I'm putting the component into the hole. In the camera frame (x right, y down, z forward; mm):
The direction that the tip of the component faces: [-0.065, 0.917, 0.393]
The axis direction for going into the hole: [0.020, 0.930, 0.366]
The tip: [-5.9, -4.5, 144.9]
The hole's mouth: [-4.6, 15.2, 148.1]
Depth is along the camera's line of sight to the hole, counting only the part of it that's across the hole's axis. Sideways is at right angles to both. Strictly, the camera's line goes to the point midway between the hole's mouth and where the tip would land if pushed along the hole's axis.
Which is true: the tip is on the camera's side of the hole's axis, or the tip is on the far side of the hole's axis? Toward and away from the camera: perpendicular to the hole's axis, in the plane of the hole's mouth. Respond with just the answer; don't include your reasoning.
far side

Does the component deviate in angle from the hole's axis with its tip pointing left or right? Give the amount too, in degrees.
5° left

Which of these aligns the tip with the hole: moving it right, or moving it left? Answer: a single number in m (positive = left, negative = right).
-0.0007

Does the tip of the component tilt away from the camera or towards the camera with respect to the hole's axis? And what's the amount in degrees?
2° away
